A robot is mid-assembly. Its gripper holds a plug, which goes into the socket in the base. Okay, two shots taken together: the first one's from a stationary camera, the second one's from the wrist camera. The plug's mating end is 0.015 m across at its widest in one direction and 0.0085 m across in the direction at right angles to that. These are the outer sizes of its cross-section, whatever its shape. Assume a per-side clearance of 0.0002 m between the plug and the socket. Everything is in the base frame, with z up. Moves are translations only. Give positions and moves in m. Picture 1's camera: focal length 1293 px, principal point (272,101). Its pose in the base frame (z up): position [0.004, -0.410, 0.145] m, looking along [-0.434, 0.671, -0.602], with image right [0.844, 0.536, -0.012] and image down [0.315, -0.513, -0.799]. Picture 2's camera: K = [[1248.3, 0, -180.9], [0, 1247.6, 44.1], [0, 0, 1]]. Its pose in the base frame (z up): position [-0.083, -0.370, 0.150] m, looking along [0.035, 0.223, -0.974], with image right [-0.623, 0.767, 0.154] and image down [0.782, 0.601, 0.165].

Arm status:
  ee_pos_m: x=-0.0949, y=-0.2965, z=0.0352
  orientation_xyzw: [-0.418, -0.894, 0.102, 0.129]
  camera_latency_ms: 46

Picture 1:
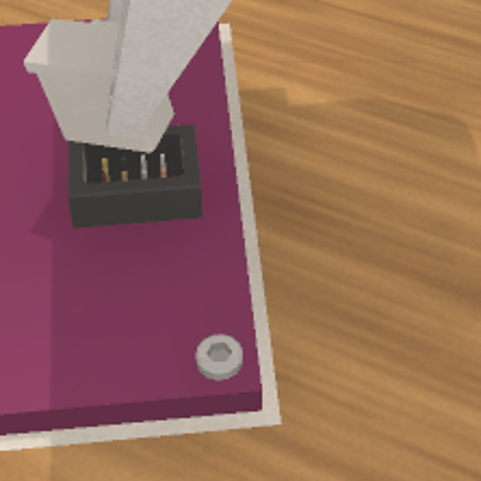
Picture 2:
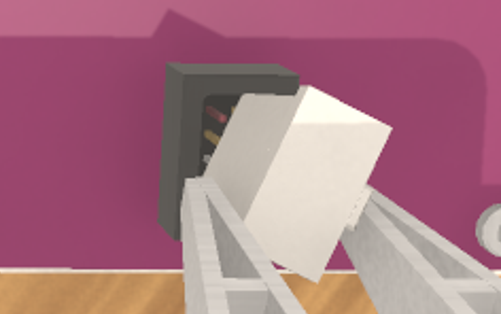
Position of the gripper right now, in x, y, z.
x=-0.0949, y=-0.2965, z=0.0352
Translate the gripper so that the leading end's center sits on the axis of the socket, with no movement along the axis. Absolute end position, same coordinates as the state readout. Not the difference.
x=-0.0952, y=-0.2939, z=0.0355
